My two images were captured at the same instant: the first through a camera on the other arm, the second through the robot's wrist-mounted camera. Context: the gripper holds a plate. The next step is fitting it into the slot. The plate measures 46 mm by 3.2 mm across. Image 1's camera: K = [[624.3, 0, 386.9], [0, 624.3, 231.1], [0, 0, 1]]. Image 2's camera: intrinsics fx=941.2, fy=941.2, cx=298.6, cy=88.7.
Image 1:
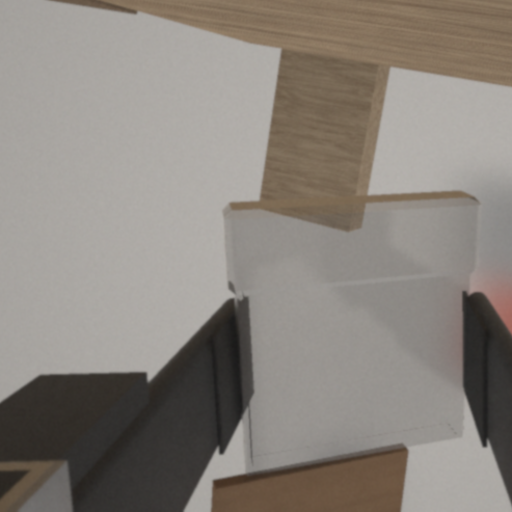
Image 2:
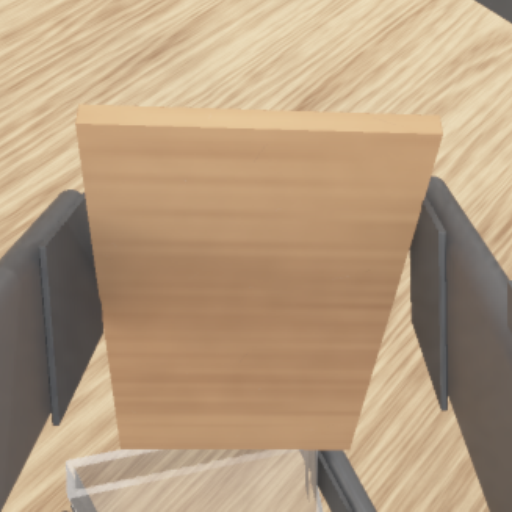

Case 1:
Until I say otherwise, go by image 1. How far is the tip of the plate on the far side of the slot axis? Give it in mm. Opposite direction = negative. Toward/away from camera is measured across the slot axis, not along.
-2.5
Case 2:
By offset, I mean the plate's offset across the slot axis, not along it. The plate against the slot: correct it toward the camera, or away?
away
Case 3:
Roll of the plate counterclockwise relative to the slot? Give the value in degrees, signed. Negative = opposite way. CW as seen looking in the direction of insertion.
-9.6
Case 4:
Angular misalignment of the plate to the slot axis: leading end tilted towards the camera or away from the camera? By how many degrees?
away, 1.2°
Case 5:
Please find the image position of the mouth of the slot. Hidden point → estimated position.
[356, 445]
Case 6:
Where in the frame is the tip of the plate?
[317, 463]
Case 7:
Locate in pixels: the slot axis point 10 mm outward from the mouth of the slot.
[356, 483]
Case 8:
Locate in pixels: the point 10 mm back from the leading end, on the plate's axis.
[313, 501]
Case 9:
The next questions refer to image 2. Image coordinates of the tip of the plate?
[236, 442]
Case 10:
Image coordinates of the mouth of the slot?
[191, 453]
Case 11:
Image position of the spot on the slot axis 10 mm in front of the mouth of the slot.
[186, 434]
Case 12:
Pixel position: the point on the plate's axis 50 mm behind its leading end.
[246, 316]
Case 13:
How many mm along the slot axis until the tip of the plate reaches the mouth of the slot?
2.4 mm
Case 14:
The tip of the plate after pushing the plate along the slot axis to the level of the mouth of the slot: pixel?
[237, 446]
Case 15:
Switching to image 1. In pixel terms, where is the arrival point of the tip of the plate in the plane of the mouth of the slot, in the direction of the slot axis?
[317, 453]
